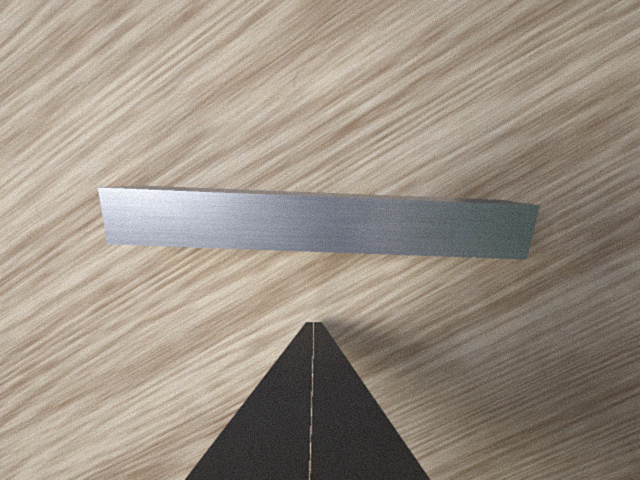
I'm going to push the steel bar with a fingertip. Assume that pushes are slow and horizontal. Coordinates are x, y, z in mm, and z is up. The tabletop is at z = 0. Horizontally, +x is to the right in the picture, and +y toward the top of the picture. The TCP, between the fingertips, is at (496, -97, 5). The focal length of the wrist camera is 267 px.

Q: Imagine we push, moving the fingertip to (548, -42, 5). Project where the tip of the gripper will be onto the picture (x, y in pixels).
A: (469, 182)

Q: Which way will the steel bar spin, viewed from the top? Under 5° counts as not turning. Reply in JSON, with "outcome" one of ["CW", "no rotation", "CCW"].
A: {"outcome": "CCW"}
